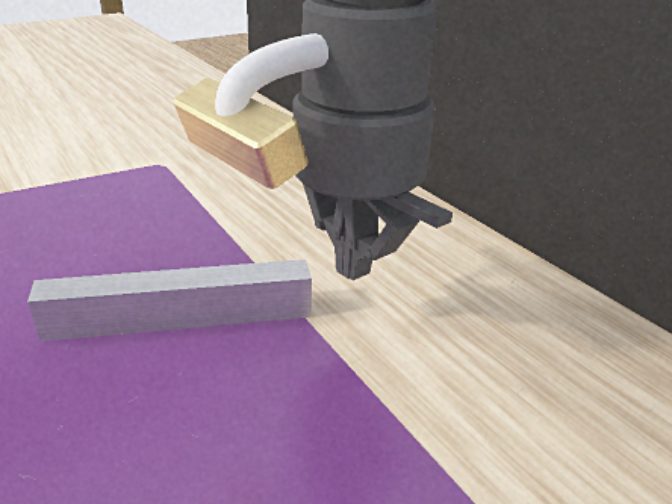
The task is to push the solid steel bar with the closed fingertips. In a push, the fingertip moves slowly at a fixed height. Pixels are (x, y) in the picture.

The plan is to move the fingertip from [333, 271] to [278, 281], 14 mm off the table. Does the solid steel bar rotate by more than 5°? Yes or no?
No
